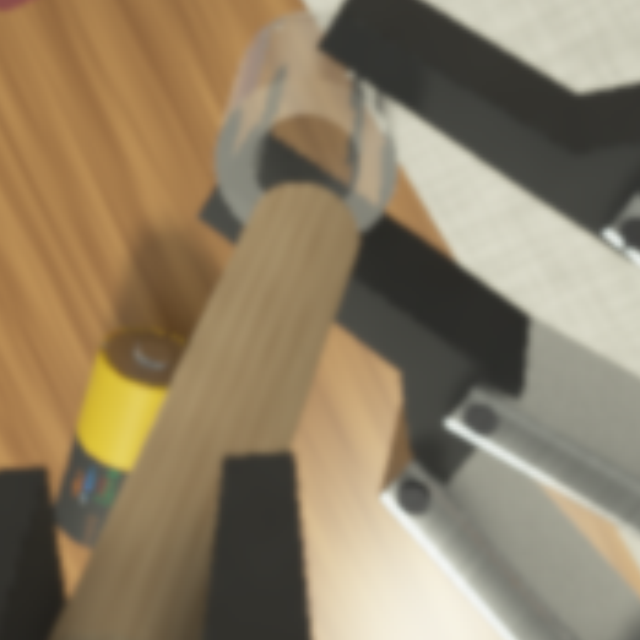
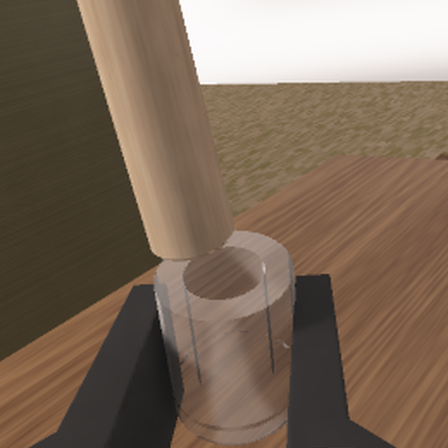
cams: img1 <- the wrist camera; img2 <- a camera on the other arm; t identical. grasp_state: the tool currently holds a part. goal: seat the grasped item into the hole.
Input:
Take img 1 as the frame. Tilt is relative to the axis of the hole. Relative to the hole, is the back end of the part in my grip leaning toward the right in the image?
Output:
No
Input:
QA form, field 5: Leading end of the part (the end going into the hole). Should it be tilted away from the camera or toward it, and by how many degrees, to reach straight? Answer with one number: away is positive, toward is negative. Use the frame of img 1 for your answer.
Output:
5°
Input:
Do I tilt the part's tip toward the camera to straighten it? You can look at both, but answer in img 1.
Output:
No.
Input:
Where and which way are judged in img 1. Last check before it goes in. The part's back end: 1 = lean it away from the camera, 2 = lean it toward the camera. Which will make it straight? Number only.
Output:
2
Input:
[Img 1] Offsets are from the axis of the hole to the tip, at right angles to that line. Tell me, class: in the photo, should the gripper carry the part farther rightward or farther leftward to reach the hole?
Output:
It should carry it farther leftward.
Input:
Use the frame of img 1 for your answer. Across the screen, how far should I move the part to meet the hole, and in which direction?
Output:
1 mm to the left
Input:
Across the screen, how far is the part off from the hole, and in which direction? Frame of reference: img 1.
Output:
1 mm to the right
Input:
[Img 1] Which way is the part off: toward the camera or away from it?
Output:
Away from the camera, 4 mm.
